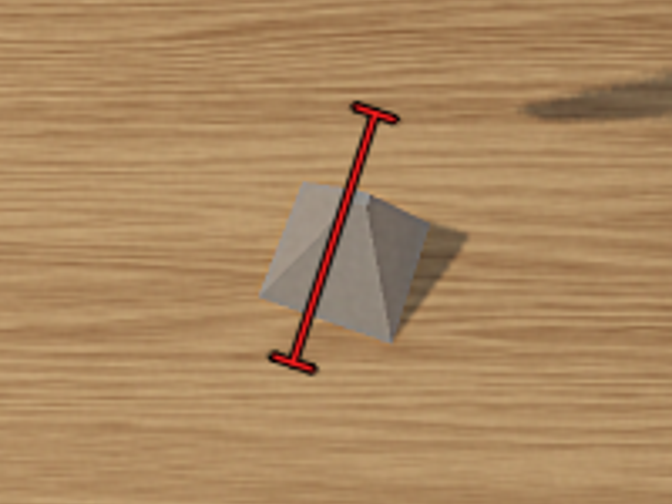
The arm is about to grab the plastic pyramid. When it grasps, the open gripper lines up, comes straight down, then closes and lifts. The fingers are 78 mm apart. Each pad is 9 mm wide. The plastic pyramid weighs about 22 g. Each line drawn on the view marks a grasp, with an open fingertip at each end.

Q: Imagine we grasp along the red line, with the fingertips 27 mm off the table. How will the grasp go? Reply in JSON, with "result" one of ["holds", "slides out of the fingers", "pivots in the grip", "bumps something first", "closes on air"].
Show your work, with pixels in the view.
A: Open fingertips: [293, 362] and [375, 113]
Way in: clear.
The fingers overlap it by 14 mm from their tips.
Width at the pads: 16 mm
Once gripped, the pads press on it about 25° from head-on.
Weight: about 22 g
Center of mass: [349, 244], 4 mm horizontally from the middle of where it's gripped
The pads can hold that.
Answer: {"result": "holds"}
